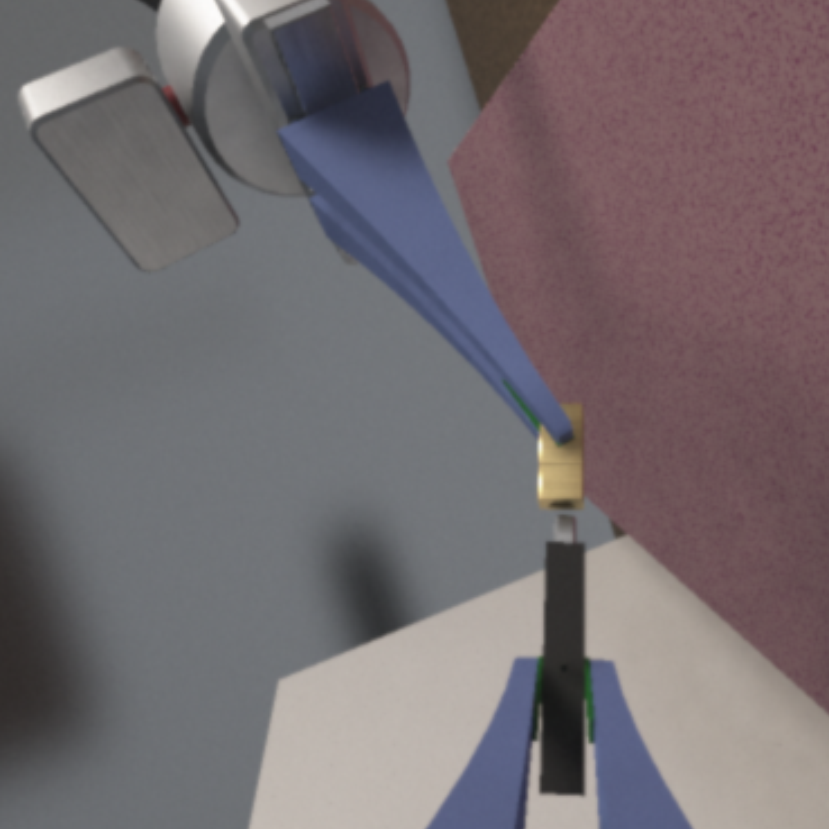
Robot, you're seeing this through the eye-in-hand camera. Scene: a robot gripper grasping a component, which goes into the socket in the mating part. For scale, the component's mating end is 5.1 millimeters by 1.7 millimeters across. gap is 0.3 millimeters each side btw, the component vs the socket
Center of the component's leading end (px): (565, 516)
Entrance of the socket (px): (561, 504)
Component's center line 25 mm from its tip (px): (564, 629)
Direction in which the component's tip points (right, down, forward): [0.04, -0.86, 0.51]
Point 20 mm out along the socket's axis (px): (559, 595)
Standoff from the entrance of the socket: 0.7 mm
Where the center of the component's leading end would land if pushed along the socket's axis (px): (565, 513)
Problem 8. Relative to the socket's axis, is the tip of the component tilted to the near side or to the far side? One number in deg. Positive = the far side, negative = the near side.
0.0
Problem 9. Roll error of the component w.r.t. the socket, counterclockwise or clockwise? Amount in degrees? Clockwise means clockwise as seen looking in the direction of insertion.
Hard to tell from this view: probably between 13.0 degrees clockwise and 34.0 degrees counterclockwise. A closer look or another angle would help.
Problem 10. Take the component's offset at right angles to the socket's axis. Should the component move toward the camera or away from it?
toward
